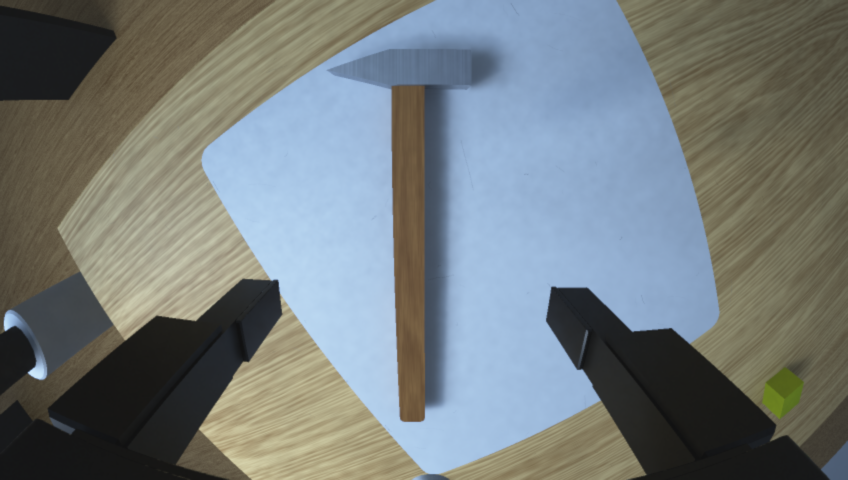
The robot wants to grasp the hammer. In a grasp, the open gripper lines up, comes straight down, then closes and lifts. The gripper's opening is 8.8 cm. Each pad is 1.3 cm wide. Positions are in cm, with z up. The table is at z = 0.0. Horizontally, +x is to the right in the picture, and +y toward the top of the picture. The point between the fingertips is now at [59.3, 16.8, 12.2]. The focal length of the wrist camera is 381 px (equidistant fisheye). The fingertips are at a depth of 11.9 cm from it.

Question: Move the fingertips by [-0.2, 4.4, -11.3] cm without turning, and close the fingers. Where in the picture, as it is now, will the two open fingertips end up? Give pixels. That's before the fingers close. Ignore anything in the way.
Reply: [338, 149] and [488, 152]

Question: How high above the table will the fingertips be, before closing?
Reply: 0.9 cm

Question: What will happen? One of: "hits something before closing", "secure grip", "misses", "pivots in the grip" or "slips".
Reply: secure grip

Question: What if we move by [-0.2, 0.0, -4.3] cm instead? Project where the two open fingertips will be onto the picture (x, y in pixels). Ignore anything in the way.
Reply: [309, 256] and [512, 262]

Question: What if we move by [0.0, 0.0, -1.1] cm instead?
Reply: [290, 285] and [538, 291]
